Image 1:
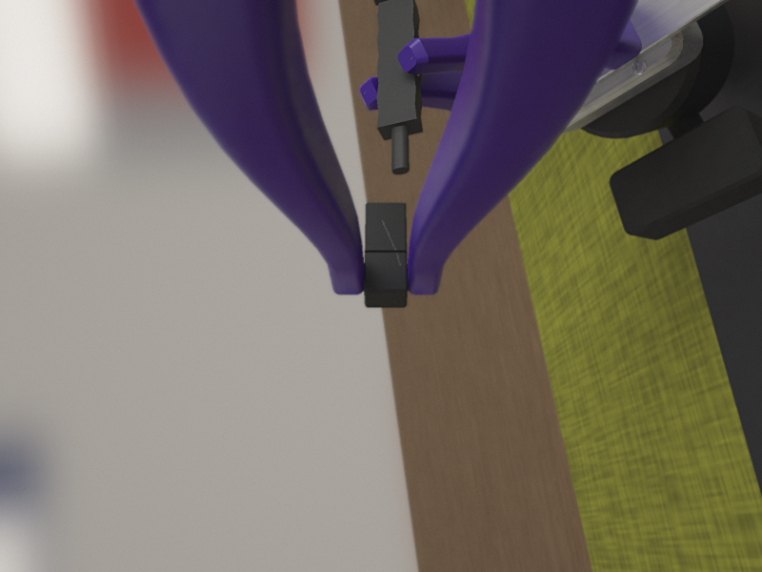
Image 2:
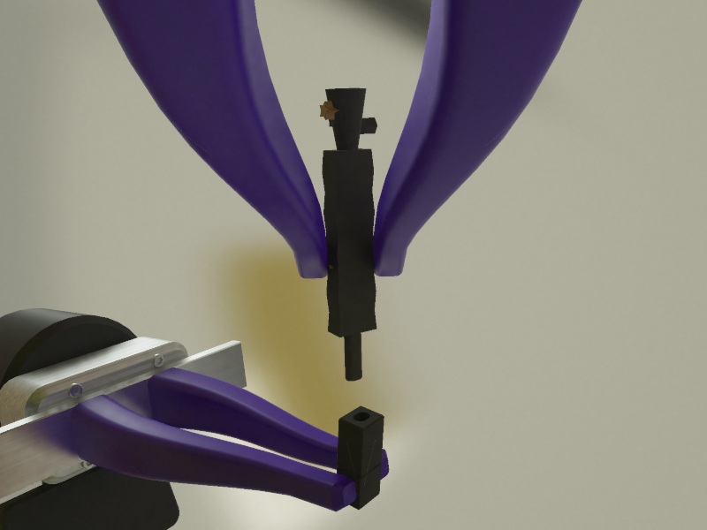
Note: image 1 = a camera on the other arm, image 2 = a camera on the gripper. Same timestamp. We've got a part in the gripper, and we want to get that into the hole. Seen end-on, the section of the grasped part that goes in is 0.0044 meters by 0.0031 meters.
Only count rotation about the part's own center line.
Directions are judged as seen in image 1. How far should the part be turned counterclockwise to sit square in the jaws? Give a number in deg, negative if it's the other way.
32
